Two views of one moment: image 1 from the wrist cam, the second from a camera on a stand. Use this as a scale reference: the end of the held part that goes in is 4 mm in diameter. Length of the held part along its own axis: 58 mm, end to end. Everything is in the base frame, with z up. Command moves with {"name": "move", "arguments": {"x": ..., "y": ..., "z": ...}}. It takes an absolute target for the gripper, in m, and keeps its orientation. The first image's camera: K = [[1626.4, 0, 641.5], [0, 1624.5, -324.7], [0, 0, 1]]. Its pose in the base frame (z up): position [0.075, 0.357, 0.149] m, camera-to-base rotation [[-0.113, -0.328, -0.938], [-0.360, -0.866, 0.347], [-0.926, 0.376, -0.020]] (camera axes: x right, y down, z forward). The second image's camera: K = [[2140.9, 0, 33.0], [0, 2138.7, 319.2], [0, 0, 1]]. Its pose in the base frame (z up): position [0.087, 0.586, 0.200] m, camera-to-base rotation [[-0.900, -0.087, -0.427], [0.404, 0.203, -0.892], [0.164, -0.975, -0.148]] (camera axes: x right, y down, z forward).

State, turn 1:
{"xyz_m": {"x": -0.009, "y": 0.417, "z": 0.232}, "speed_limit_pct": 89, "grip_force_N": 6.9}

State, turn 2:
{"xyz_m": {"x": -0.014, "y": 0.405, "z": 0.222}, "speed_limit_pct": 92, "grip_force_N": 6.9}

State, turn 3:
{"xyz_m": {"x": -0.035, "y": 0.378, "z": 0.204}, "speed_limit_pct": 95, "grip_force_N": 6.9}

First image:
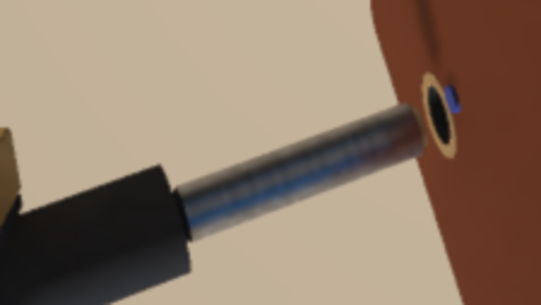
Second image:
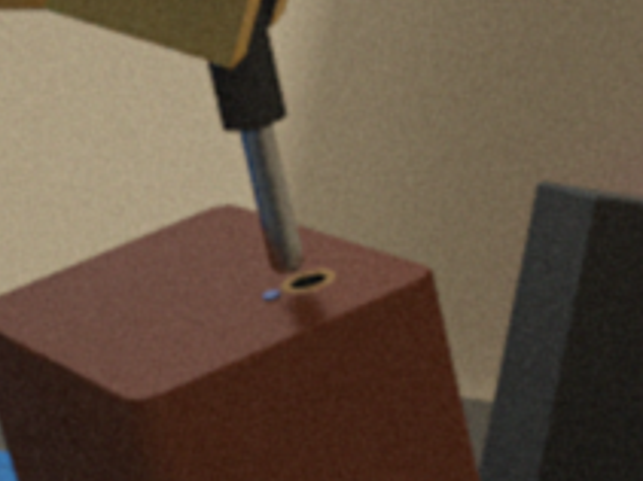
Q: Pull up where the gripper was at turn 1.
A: {"x": -0.009, "y": 0.417, "z": 0.232}
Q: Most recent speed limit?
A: 95%
